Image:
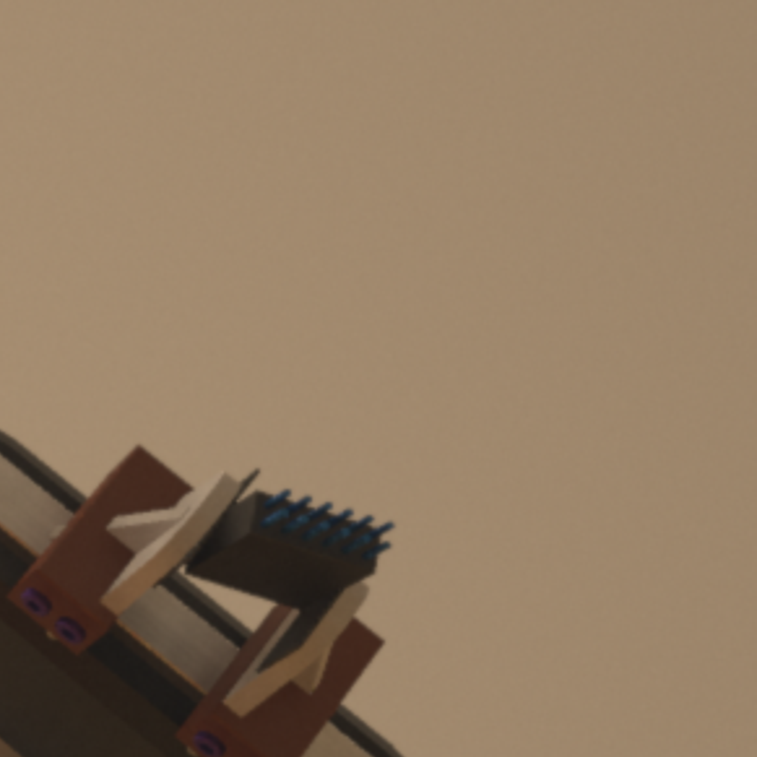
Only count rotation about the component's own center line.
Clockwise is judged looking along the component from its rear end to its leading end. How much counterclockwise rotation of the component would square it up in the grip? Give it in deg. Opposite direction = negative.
25
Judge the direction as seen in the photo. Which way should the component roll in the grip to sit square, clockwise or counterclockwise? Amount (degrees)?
Clockwise, 25°
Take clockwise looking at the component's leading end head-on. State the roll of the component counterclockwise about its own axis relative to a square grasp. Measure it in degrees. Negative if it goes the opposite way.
25
